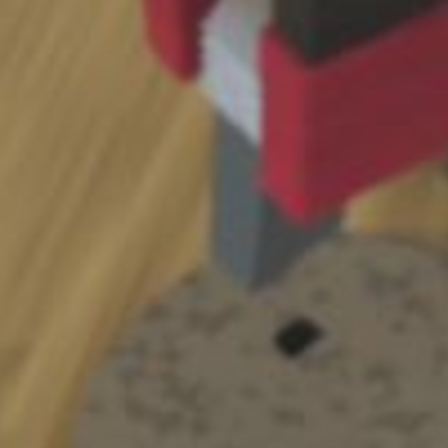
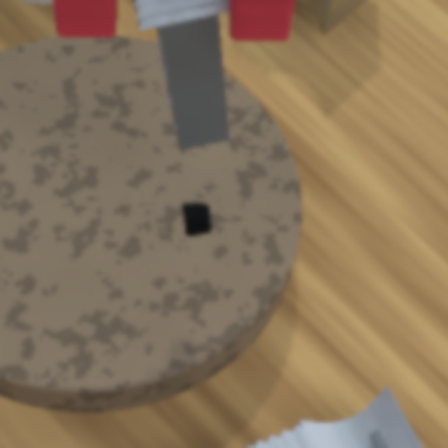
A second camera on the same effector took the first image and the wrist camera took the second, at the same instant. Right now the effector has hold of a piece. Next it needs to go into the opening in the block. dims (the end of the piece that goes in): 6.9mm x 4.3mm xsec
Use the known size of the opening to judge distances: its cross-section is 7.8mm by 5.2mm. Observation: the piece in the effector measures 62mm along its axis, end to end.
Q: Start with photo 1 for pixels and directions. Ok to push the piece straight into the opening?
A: No. Swing the piece's top 5° left and 5° away from the camera, pivoting on its lower end. Turn it 4° clockwise, as seen from its top. Shift the piece 4 mm right and 3 mm away from the camera. Then push it straight in.

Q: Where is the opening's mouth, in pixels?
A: (297,336)

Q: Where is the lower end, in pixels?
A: (271,268)

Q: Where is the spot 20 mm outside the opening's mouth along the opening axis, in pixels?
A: (299,249)

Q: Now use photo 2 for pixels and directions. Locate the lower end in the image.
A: (199,130)

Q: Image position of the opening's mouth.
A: (197,218)

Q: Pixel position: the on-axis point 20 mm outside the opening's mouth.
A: (202,153)

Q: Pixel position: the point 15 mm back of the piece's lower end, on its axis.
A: (191,71)

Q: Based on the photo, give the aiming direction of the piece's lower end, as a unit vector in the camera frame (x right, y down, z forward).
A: [0.13, 0.39, 0.91]

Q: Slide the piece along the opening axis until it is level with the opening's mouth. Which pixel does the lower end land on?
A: (194,196)

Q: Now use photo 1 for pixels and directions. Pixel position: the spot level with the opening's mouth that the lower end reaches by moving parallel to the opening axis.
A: (272,354)

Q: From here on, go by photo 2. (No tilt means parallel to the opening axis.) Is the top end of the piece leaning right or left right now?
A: Left

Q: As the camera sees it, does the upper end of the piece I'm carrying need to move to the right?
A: Yes

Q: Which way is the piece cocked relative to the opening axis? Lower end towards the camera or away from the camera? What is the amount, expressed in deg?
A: 1° away
